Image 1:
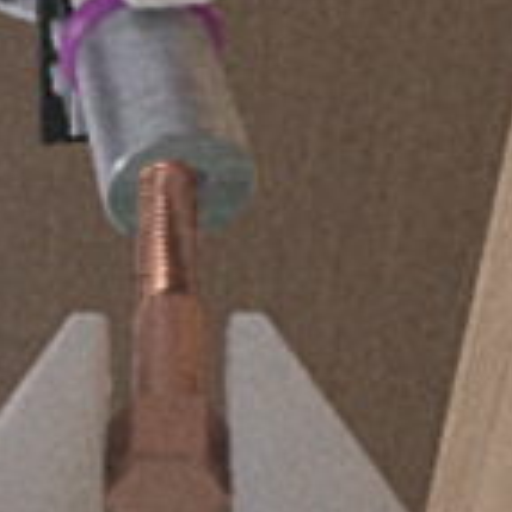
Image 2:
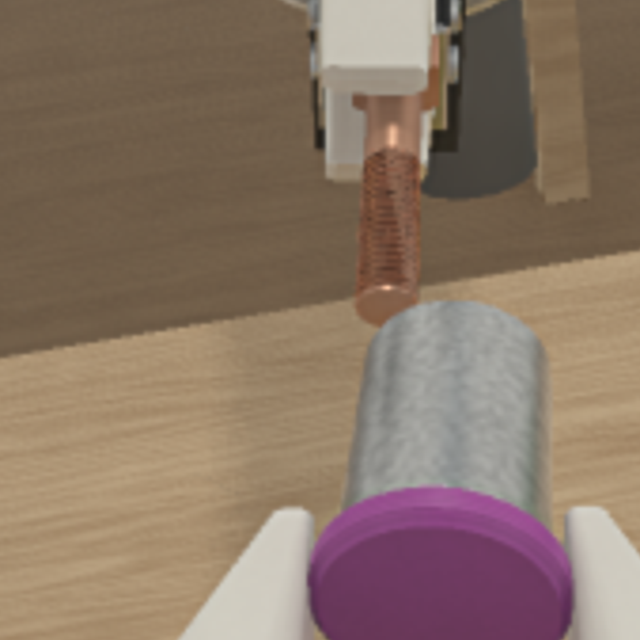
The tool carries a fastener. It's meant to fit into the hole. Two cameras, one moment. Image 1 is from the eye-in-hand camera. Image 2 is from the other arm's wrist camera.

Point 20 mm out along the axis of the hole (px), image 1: (224, 341)

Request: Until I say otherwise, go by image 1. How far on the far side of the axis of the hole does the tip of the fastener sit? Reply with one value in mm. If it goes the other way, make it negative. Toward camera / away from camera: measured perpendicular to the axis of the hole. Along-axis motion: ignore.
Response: -7
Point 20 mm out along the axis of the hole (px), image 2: (468, 238)
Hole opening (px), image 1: (181, 189)

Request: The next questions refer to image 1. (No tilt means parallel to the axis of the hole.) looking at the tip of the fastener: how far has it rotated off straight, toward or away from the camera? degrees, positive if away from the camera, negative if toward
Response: +6°

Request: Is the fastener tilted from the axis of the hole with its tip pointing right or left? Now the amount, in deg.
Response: 10° right

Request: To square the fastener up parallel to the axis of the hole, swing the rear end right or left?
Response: Right
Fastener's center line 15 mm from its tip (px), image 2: (390, 190)
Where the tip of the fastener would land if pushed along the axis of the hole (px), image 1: (159, 145)
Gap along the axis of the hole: 5 mm
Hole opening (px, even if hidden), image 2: (457, 371)
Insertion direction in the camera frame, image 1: [-0.21, -0.59, 0.78]
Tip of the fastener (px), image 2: (386, 309)

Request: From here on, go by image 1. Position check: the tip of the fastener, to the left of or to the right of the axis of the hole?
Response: Left

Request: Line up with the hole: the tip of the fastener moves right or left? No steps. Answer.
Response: Right
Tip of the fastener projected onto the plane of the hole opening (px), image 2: (381, 345)
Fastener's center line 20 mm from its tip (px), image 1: (168, 334)
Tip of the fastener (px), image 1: (168, 180)
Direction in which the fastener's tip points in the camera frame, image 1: [-0.02, -0.54, 0.84]
